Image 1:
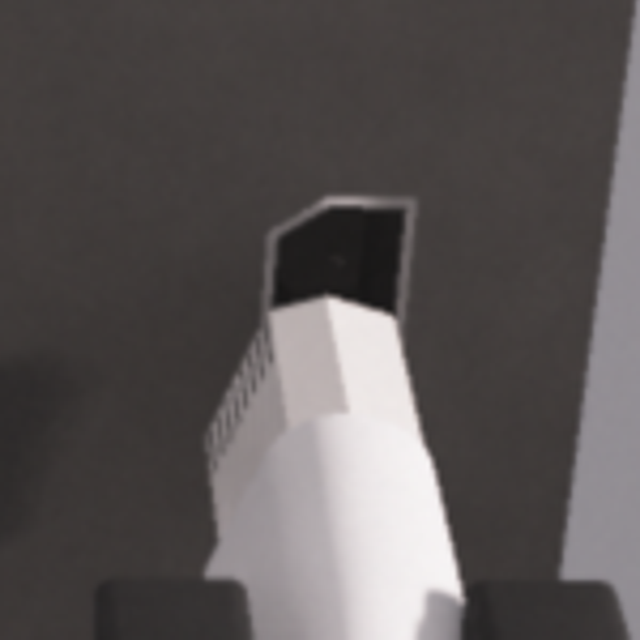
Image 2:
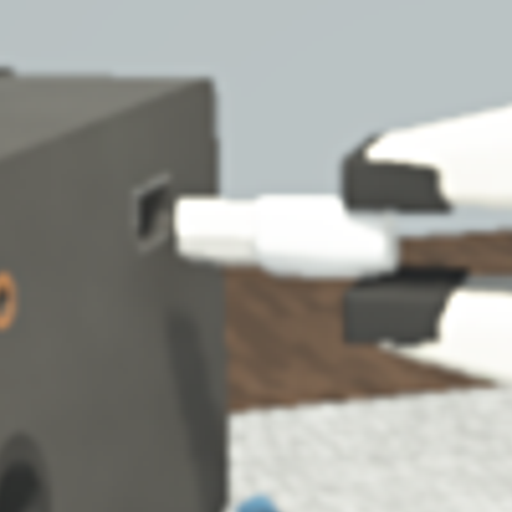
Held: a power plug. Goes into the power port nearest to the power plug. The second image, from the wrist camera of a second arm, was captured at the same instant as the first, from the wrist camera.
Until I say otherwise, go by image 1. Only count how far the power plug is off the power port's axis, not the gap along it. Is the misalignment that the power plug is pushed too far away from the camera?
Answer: Yes
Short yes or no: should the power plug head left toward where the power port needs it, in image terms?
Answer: No
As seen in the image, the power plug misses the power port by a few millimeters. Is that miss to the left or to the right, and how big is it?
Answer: To the left, 3.6 mm
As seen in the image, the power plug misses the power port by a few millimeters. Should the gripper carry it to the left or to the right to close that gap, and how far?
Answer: To the right, 3.6 mm
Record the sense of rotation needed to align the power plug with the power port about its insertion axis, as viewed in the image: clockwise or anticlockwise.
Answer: anticlockwise
